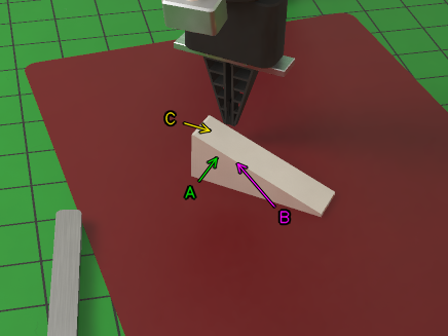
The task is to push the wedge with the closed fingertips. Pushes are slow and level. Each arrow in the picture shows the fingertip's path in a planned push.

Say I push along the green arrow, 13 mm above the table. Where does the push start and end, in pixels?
From [199, 181] to [216, 158]

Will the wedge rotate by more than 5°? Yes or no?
Yes
